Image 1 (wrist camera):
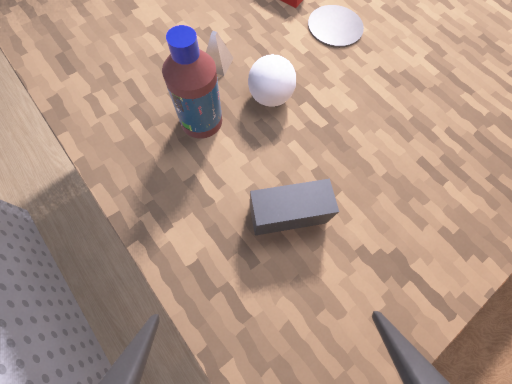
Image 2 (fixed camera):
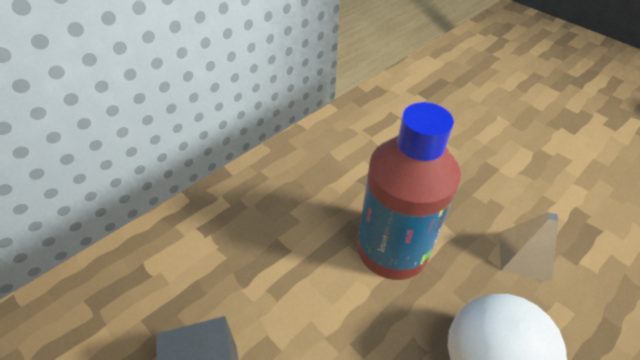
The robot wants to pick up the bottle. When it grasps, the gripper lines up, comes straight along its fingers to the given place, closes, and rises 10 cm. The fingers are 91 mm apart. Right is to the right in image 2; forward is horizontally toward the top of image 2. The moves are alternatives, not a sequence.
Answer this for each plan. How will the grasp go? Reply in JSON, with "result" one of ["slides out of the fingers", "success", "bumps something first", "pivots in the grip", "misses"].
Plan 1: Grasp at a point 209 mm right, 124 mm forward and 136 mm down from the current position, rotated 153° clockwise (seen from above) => {"result": "bumps something first"}
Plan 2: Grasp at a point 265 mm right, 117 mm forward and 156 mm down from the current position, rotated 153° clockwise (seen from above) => {"result": "misses"}
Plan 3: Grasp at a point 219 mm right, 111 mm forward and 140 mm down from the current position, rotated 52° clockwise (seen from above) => {"result": "slides out of the fingers"}
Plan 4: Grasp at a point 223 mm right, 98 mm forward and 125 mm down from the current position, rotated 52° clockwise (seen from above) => {"result": "success"}
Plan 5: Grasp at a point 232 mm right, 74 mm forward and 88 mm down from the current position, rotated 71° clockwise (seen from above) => {"result": "success"}
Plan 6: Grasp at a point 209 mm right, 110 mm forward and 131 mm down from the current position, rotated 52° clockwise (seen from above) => {"result": "slides out of the fingers"}
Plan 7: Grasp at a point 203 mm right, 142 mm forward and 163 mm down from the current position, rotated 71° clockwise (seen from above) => {"result": "misses"}
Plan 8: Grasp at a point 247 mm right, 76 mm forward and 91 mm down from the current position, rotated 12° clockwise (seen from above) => {"result": "success"}
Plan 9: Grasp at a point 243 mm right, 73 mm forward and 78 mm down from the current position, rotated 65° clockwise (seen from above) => {"result": "slides out of the fingers"}
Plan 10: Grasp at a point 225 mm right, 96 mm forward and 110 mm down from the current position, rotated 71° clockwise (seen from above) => {"result": "success"}
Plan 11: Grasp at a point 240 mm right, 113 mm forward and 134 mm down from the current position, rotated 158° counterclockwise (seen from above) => {"result": "bumps something first"}
